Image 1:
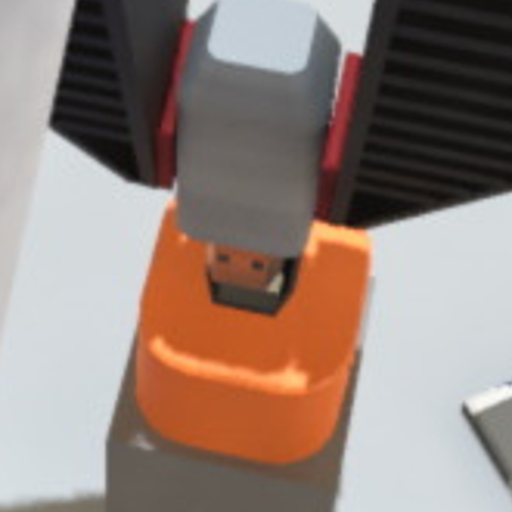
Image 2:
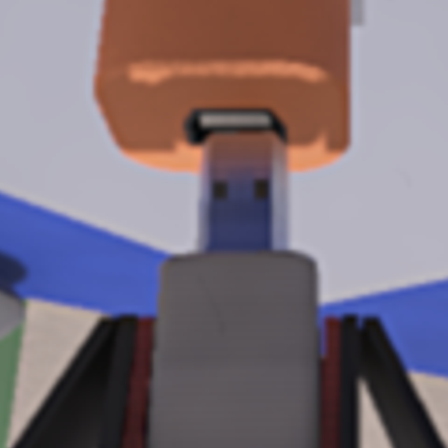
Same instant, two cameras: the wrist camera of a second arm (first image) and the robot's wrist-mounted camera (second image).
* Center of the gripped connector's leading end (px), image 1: (245, 256)
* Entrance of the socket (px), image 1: (251, 274)
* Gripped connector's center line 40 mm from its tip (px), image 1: (261, 39)
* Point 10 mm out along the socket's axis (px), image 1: (258, 225)
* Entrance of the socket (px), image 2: (234, 127)
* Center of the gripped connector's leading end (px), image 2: (245, 148)
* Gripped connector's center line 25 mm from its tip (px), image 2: (238, 429)
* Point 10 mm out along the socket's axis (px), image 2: (229, 231)
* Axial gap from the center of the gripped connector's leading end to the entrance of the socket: 1.6 mm
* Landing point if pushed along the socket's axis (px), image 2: (246, 131)
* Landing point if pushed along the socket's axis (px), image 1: (244, 264)
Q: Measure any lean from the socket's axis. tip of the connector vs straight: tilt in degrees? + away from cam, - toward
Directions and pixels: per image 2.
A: +2.3°
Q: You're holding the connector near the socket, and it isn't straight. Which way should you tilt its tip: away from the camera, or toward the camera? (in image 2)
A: toward
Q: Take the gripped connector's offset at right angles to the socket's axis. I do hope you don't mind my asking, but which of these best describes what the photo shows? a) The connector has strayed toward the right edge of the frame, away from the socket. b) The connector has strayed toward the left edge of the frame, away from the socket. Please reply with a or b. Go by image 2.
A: a
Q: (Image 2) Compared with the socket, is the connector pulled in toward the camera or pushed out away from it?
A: Pushed out
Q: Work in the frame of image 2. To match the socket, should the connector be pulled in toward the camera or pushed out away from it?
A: Pulled in
